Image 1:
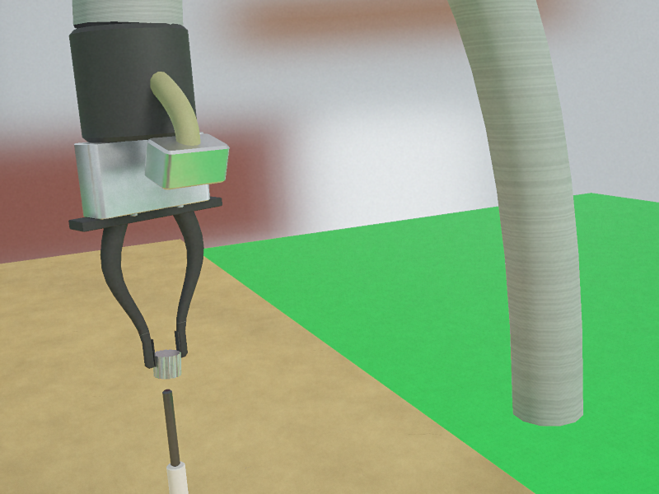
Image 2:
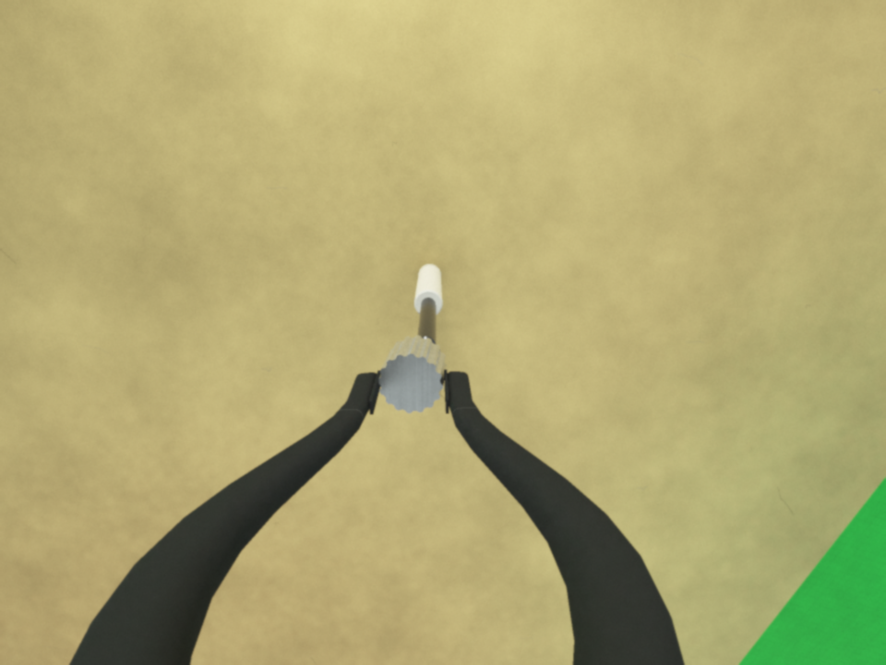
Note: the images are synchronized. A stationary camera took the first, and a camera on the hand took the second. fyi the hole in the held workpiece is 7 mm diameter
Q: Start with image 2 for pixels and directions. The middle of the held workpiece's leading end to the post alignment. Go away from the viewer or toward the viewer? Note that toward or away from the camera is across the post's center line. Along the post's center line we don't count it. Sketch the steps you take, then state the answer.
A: Image 2: leading end at (417, 363), post at (426, 347)
Image 1: leading end at (167, 375), post at (167, 390)
Let g be the gap along the axis, d the offset away from image 2's camera, and s the offset to the right in image 2
s ≈ -2.6 mm
In image 2 it looks 5.1 mm out along the axis: 0.35 g + 0.94 d + 0.02 s = 5.1
In image 1 it looks 10.1 mm out along the axis: 0.93 g + 0.33 d - 0.15 s = 10.1
Solving: g = 9.8 mm, d = 1.8 mm
Answer: Toward
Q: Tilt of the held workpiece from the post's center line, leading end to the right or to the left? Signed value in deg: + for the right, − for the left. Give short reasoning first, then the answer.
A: Leading end at (417, 363)
10 mm back along its center line: (412, 376)
If it were straight, that would be at (415, 376)
The difference has a component of 3.0 px to the left
At about 3.41 px/mm, that's 3.0 / 3.41 = 0.9 mm
Its back end leans asin(0.9 / 10) = 5° that way, so its leading end points to the right
Answer: 5
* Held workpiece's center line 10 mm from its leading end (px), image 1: (167, 360)
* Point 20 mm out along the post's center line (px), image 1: (163, 362)
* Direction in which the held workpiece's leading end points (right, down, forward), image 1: [0.00, 0.99, 0.14]
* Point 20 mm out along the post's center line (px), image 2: (424, 371)
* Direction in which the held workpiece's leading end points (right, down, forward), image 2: [0.07, -0.33, 0.94]
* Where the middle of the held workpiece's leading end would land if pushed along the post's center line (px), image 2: (418, 352)
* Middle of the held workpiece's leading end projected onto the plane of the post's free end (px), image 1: (169, 388)
